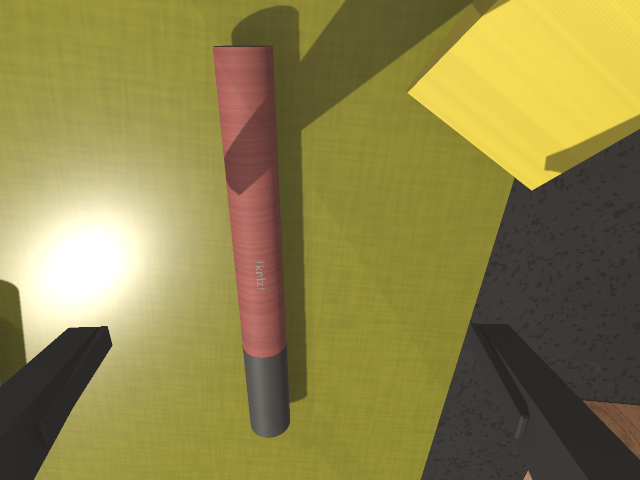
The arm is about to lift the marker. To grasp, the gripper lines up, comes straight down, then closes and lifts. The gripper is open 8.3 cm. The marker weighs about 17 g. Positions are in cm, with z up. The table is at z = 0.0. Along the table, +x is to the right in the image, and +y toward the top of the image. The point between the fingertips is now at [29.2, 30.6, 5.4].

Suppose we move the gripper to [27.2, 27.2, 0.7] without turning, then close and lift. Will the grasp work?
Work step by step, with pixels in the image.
Open fingertips: [129, 326] and [358, 324]
Their height above the table: 0.7 cm
Way in: clear.
The fingers overlap it by 0.9 cm from their tips.
Width at the pads: 1.5 cm
Once gripped, the pads press on it head-on.
Weight: about 17 g
Center of mass: [259, 273], 2.3 cm horizontally from the middle of where it's gripped
The pads can hold that.
Answer: Yes.
